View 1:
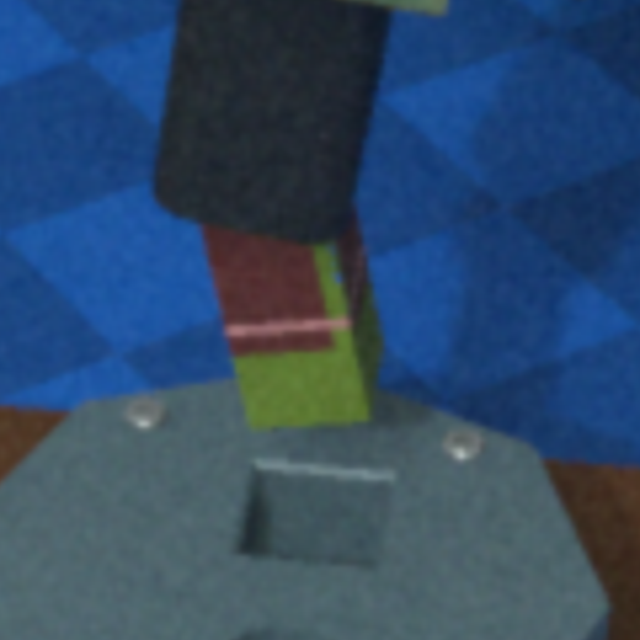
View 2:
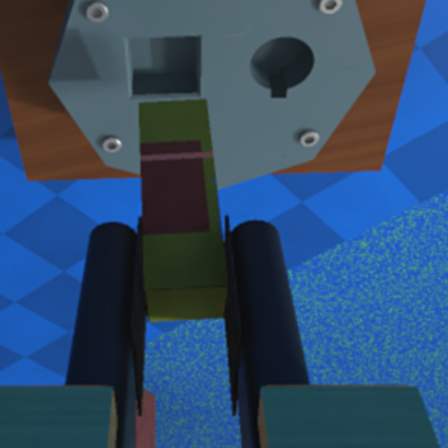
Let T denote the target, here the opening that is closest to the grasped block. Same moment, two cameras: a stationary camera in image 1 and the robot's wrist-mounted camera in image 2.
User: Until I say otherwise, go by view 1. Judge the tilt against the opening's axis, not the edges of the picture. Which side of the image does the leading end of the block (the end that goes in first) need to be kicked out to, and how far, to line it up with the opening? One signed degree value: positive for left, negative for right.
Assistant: 12°
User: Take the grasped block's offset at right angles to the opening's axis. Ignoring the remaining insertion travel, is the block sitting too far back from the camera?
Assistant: No.
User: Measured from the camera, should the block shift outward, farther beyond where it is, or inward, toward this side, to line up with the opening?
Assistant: Outward
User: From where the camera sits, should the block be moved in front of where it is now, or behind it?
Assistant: behind
